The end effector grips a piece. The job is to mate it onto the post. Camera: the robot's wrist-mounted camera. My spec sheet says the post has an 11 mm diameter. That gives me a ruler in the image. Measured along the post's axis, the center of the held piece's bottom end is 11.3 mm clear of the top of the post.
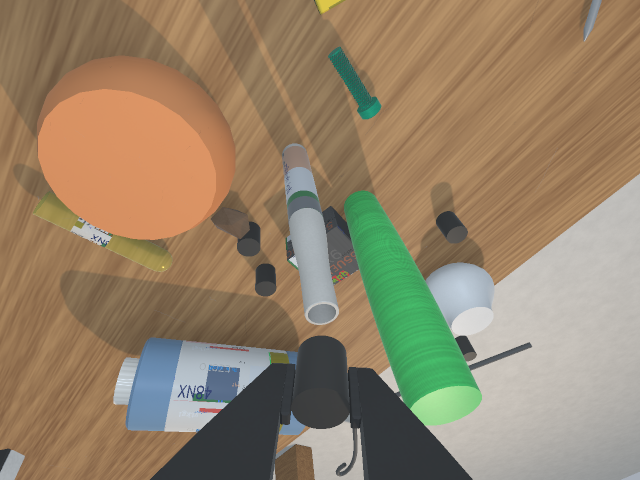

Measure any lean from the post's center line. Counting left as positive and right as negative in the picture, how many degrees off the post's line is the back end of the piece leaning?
7°
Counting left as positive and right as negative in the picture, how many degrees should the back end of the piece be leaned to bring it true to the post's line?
-7°
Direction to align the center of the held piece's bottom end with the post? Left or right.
right
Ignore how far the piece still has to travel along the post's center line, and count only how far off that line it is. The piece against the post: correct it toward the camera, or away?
toward the camera
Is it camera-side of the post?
No.
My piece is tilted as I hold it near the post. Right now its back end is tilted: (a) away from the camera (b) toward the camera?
b
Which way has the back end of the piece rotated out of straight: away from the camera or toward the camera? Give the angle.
Toward the camera, 13°
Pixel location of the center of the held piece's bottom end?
(322, 354)
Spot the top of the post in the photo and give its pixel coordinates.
(322, 313)
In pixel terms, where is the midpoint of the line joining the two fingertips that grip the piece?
(321, 369)
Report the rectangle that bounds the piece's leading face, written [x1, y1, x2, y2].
[297, 334, 346, 372]
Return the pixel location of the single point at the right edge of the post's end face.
(339, 310)
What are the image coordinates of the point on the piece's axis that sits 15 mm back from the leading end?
(321, 395)
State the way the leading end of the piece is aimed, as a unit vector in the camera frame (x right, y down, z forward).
[0.02, -0.42, 0.91]
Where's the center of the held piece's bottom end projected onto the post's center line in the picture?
(327, 343)
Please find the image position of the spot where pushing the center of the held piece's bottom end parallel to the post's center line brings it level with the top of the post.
(317, 324)
